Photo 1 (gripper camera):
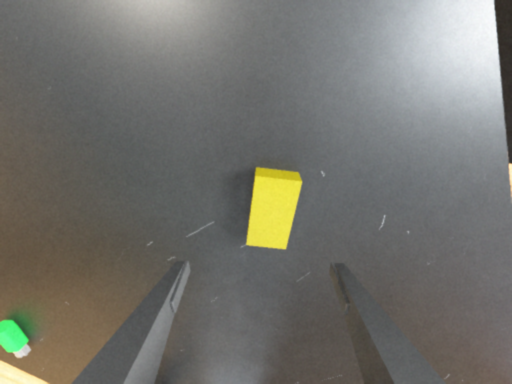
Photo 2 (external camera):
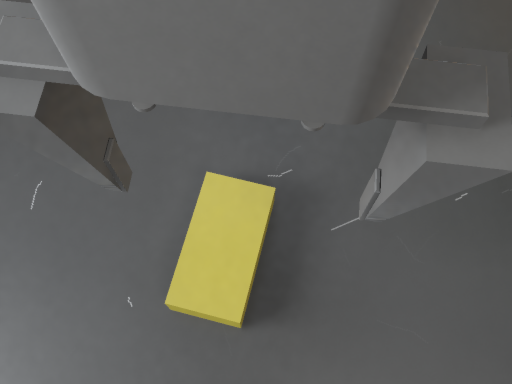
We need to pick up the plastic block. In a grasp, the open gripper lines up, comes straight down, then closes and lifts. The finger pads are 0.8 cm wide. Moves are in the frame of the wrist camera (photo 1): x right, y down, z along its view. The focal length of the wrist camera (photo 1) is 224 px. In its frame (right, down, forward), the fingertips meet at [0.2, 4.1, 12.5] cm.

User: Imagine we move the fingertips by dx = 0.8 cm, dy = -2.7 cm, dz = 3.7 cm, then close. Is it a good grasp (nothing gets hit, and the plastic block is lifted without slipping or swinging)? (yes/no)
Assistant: yes

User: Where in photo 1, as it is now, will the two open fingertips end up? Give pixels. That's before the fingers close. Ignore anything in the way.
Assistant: [215, 212] and [323, 212]

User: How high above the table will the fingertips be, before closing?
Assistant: 1.2 cm

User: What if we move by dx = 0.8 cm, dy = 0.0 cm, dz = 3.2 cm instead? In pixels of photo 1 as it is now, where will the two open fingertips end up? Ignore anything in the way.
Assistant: [214, 250] and [326, 251]

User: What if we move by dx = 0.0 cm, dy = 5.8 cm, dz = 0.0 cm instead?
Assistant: [189, 368] and [329, 370]
